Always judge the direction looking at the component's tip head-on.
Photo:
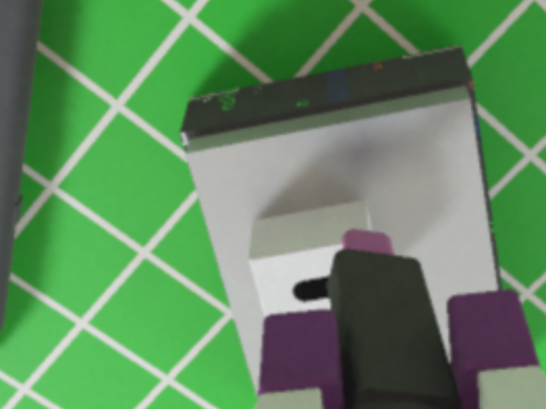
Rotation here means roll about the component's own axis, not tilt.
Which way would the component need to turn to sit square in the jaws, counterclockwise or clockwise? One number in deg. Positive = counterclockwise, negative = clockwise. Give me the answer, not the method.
-17
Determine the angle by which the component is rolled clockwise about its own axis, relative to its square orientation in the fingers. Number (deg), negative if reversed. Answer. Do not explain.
-17
